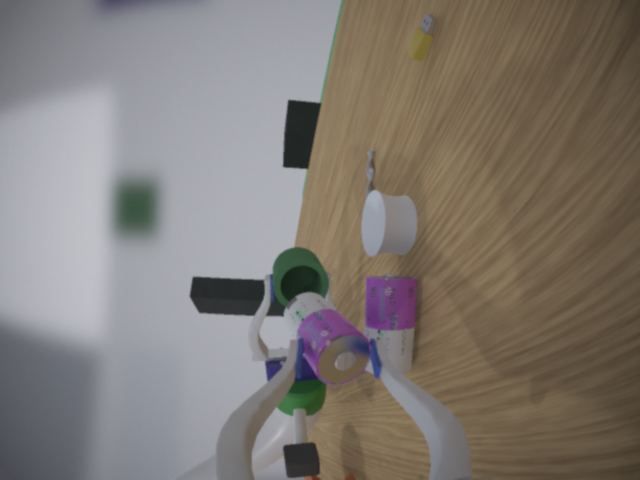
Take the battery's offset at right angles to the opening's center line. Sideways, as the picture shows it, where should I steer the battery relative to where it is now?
Further right

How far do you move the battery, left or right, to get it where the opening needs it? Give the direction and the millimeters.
3 mm right

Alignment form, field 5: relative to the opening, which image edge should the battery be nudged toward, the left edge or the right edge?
Right edge

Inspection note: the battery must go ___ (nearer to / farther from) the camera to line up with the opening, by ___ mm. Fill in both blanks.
Nearer to, 8 mm

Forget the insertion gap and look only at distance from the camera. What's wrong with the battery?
Too far from the camera.

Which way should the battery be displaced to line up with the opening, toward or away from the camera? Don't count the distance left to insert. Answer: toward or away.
toward

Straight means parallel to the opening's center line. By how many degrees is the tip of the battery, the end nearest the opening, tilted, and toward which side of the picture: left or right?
11° to the left
